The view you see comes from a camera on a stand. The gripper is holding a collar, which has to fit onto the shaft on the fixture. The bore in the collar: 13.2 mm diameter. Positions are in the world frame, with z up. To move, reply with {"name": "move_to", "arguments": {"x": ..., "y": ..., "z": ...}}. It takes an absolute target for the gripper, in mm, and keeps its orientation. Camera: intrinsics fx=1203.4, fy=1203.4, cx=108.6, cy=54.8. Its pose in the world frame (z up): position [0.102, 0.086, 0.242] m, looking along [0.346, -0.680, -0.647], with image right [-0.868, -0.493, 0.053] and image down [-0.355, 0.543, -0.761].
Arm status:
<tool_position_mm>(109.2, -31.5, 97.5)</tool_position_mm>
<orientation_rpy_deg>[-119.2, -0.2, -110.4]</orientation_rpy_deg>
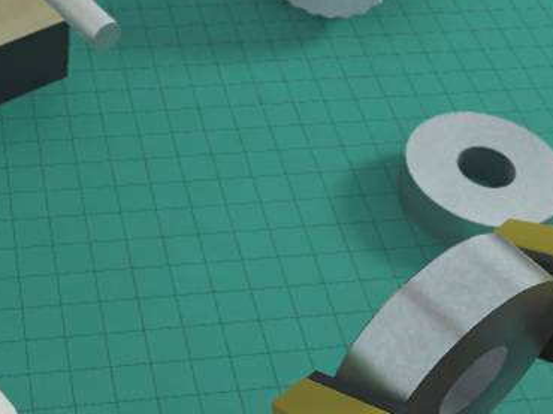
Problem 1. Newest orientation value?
[-119.2, -0.2, -110.4]
